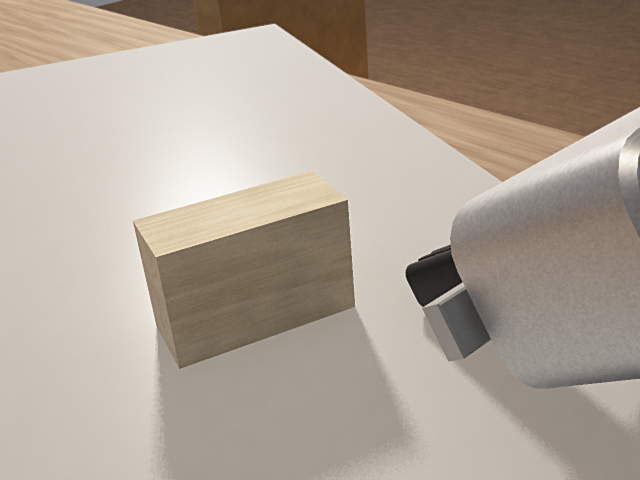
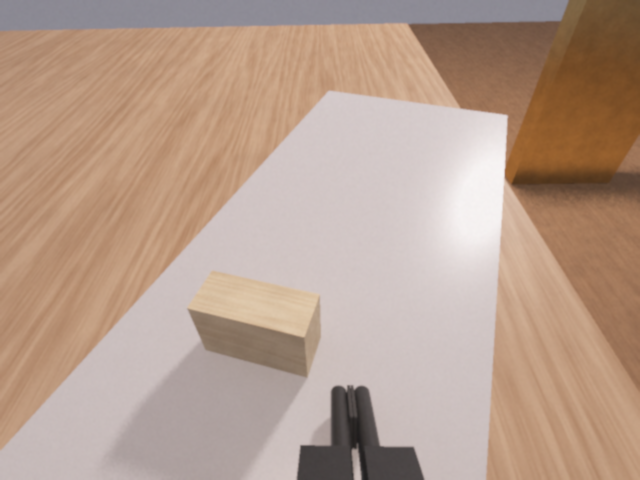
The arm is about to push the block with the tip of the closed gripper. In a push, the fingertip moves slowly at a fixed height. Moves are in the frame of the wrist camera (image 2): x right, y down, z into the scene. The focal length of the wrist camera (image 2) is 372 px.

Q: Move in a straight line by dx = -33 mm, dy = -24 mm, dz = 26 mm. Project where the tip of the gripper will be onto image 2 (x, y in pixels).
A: (284, 334)

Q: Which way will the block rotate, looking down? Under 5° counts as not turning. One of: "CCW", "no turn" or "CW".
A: CCW

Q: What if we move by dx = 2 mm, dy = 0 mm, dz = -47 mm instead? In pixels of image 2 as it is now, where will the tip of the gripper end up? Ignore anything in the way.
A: (366, 457)

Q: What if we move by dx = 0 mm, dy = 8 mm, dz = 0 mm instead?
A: (350, 417)
